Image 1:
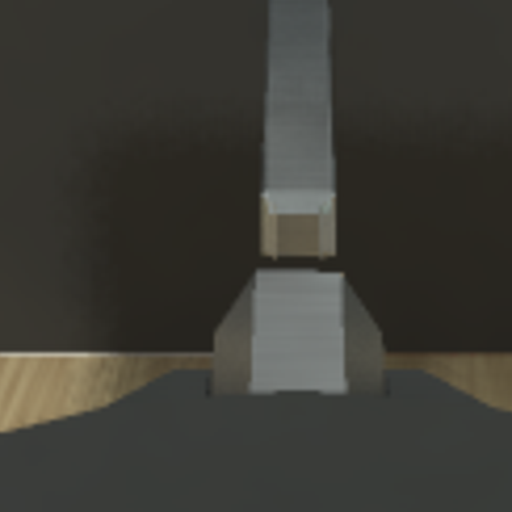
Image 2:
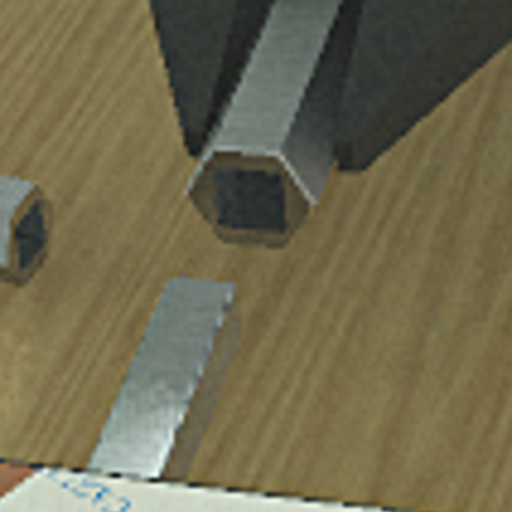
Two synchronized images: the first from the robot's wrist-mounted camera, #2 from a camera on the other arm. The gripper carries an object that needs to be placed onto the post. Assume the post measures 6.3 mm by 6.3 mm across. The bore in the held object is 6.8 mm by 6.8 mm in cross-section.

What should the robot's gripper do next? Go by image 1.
It's lined up and straight, so slide it straight on.
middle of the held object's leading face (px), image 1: [298, 331]
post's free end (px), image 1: [298, 232]
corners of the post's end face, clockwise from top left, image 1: [267, 205], [329, 205], [329, 259], [268, 259]
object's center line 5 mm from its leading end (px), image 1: [298, 370]
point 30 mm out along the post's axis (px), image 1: [298, 461]
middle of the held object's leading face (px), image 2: [249, 200]
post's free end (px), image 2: [208, 299]
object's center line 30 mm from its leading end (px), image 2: [322, 23]
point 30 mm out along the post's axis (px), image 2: [288, 106]
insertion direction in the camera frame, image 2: [-0.23, 0.72, -0.66]
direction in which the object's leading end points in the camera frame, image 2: [-0.23, 0.72, -0.65]
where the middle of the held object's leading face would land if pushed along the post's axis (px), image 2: [209, 299]
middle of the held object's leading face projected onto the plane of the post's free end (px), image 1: [298, 232]
